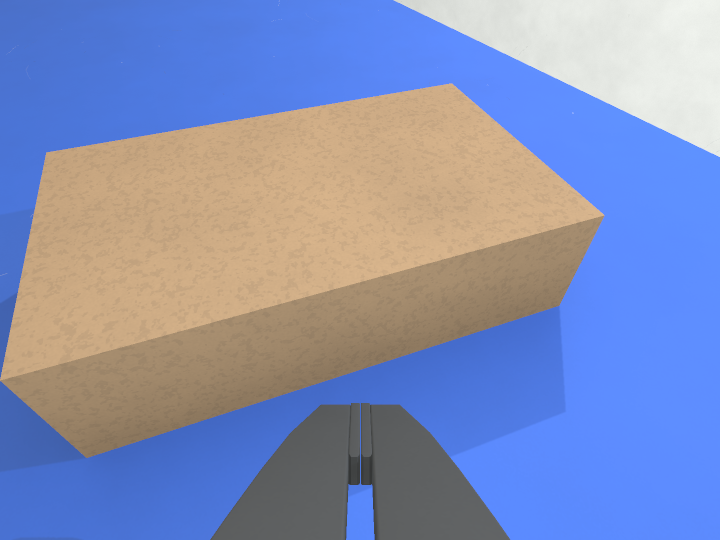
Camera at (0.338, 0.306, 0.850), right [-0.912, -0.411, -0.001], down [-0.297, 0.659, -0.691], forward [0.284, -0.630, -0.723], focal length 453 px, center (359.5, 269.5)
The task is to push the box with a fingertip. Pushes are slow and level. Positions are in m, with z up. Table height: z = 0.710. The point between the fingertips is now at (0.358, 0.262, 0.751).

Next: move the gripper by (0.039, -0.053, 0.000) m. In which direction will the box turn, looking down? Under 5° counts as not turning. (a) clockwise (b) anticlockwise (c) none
c

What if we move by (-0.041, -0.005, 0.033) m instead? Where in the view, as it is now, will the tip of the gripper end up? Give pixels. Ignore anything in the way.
(605, 392)

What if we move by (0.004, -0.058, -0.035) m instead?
(414, 320)

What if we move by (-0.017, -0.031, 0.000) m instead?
(465, 339)

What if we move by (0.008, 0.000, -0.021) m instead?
(334, 439)

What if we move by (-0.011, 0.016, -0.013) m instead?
(376, 522)

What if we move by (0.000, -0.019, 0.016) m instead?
(394, 310)

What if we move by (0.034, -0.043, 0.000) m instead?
(318, 253)

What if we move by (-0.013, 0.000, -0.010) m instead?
(409, 454)
